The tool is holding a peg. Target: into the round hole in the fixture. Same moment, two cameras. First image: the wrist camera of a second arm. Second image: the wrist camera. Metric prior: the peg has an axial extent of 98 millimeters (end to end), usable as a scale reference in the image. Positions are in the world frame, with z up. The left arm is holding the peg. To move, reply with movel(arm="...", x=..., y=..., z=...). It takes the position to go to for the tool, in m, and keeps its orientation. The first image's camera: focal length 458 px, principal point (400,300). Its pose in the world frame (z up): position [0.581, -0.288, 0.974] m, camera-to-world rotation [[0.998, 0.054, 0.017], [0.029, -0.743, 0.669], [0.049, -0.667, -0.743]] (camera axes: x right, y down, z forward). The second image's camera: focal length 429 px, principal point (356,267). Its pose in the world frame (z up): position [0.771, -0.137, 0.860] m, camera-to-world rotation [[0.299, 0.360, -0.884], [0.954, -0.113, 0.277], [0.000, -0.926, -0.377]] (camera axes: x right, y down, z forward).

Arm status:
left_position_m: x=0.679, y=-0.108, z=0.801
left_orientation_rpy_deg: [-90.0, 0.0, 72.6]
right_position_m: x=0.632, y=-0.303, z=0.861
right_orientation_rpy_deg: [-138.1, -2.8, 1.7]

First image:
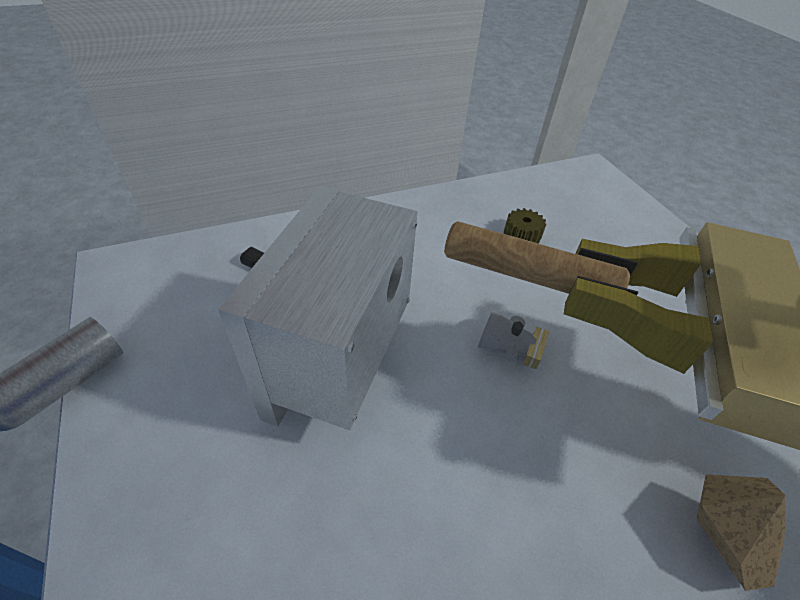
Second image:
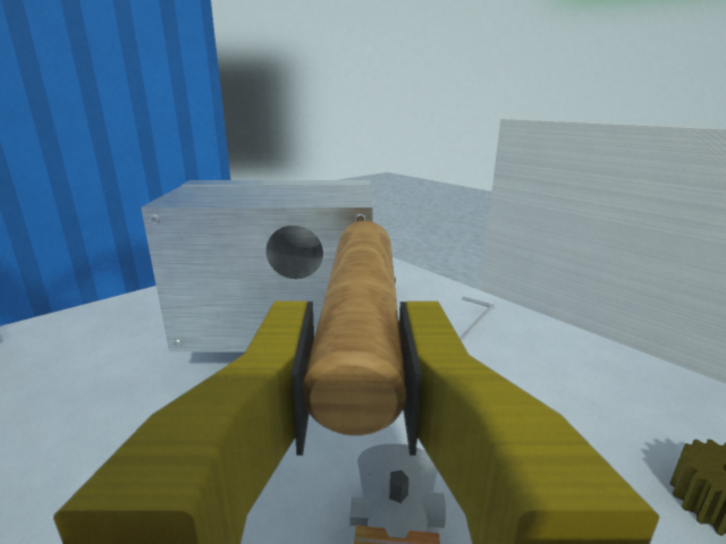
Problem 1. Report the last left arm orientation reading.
[-90.0, 0.0, 72.6]
